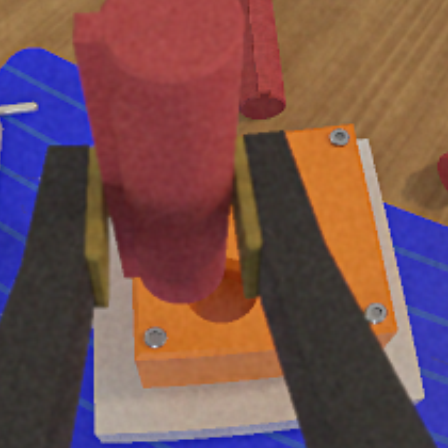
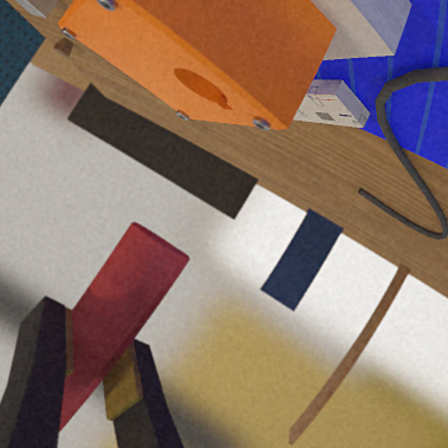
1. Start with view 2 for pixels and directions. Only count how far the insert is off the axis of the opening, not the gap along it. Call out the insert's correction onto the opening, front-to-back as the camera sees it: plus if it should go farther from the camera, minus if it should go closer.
+3.4 mm
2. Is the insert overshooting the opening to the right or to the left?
right
